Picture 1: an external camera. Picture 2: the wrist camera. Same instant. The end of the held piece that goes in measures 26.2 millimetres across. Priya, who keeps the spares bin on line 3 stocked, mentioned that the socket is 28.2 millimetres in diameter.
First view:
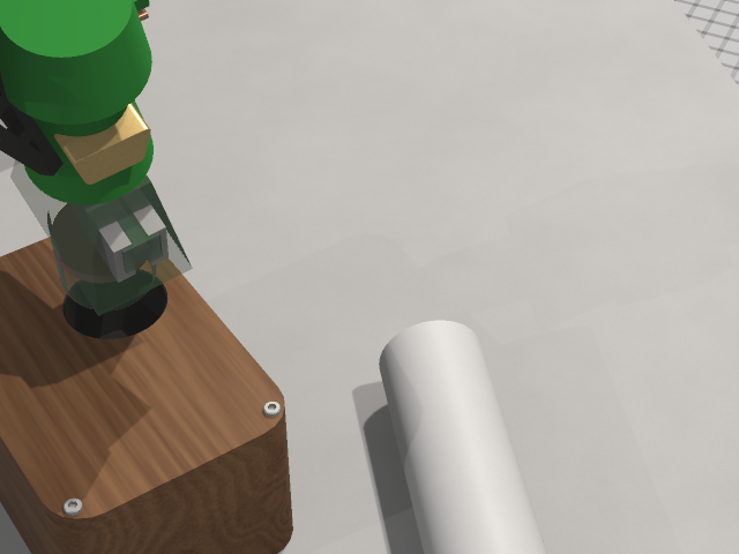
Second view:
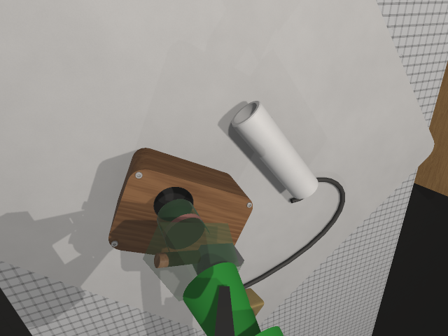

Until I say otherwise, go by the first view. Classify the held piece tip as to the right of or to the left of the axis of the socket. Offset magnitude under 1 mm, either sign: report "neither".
neither
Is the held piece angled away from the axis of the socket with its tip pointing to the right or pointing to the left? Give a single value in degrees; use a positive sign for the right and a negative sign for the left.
0
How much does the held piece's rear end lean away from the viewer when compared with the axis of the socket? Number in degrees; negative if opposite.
-17
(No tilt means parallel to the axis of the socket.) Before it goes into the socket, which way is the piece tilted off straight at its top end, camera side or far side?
Camera side
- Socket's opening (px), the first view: x=115, y=302
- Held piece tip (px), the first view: x=108, y=271
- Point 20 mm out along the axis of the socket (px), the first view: x=105, y=248
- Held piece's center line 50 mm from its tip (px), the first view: x=91, y=166
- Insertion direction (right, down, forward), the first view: [0.00, 0.73, 0.68]
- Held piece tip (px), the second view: x=175, y=213
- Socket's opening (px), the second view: x=174, y=204
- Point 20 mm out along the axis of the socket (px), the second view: x=177, y=219
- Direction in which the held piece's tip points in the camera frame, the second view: [-0.48, -0.50, 0.72]
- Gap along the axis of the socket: 11.8 mm
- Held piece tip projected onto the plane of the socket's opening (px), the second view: x=173, y=205
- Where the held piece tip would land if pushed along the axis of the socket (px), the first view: x=113, y=302
